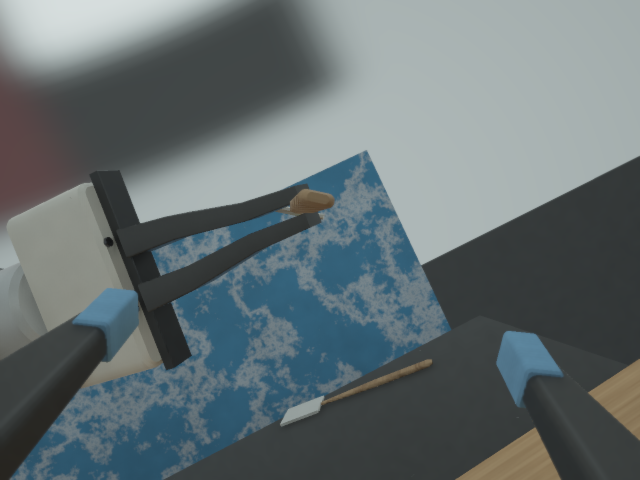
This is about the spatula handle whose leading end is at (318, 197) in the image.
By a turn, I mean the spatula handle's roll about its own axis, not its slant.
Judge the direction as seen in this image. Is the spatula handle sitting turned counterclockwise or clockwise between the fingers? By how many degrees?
Clockwise, 31.9°
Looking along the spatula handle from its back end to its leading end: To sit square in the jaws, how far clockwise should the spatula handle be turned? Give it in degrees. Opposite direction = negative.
+31.9
